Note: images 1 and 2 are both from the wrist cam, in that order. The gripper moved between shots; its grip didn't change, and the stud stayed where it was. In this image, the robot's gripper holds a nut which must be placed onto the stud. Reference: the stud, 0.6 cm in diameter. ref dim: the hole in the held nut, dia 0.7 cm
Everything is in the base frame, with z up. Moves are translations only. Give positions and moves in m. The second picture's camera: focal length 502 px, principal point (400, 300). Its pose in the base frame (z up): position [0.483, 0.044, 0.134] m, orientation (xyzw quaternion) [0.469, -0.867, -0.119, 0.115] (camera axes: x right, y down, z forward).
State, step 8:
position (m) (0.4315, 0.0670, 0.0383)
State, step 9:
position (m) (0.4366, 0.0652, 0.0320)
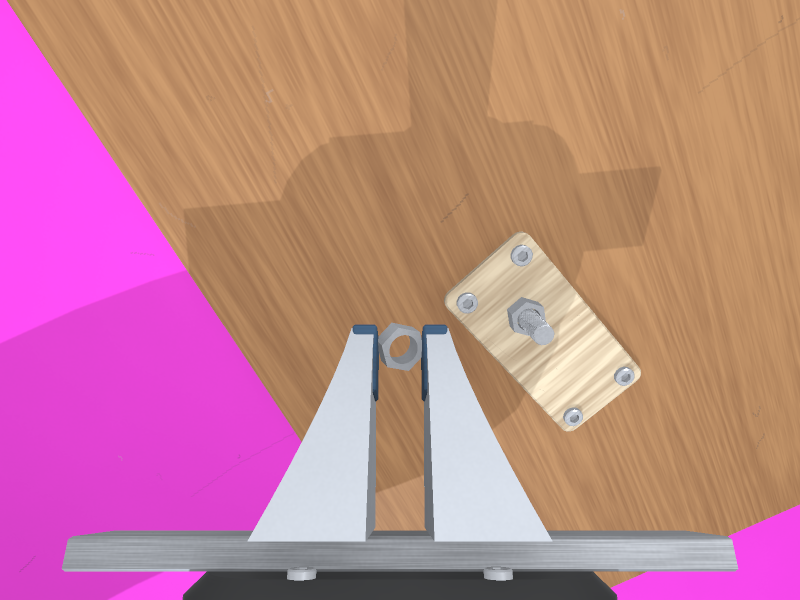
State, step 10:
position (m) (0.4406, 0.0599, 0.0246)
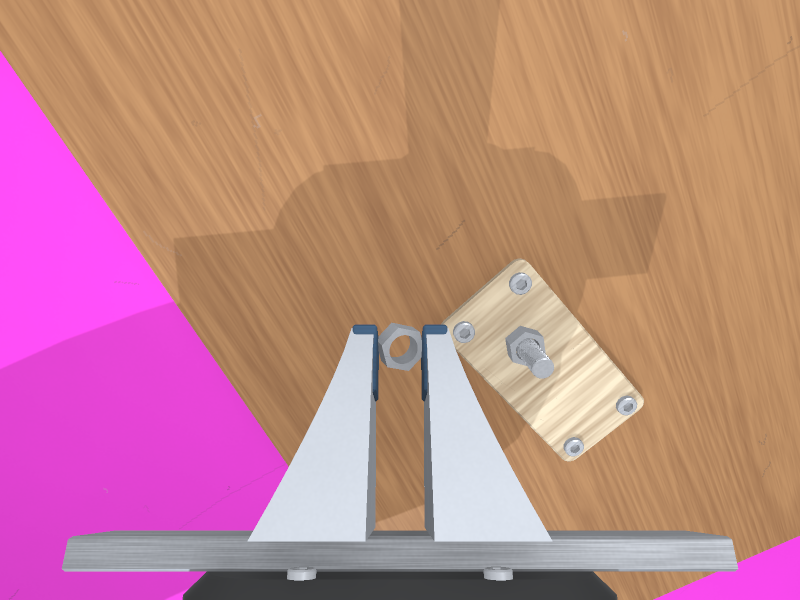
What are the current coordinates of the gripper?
(0.4406, 0.0599, 0.0246)

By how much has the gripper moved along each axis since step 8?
(0.0091, -0.0071, -0.0137)
